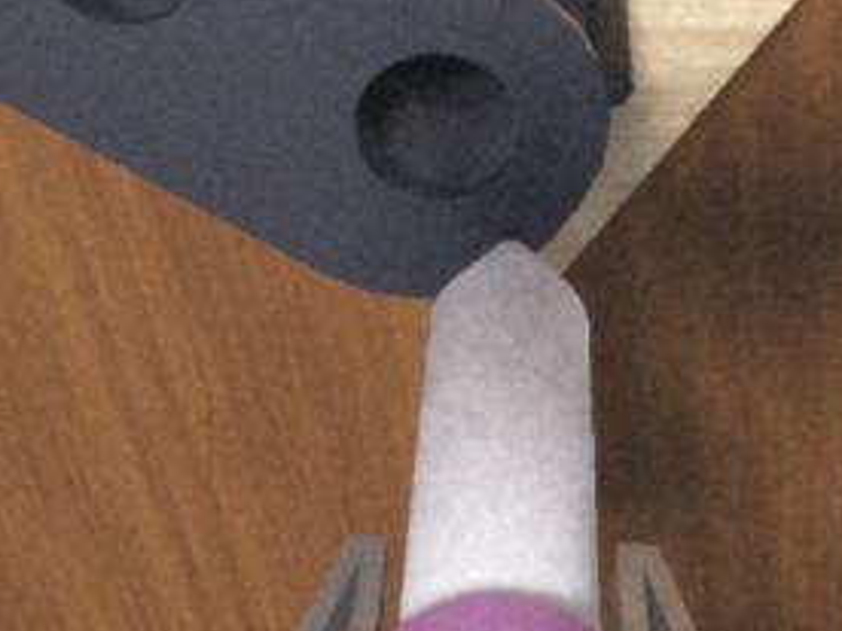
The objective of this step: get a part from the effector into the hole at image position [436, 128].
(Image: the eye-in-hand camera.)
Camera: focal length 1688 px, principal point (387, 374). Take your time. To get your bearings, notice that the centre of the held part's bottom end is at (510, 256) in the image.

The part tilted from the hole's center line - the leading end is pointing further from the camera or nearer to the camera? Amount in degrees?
4° further
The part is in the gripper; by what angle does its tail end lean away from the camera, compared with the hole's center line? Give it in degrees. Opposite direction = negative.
-4
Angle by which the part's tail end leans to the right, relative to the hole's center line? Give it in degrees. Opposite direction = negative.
0
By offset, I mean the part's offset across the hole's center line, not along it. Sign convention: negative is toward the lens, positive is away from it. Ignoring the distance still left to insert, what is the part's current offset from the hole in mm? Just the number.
15.7
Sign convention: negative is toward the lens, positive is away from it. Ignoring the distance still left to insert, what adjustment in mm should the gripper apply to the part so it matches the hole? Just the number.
-15.7
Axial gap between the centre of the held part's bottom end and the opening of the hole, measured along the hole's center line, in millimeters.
1.6 mm
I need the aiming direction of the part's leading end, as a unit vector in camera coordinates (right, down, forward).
[0.08, -0.57, 0.82]
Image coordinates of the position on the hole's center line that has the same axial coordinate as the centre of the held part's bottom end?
(436, 135)
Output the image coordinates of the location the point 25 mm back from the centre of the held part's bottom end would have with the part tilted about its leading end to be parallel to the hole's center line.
(507, 391)
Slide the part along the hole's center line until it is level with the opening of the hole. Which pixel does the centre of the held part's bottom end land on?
(510, 248)
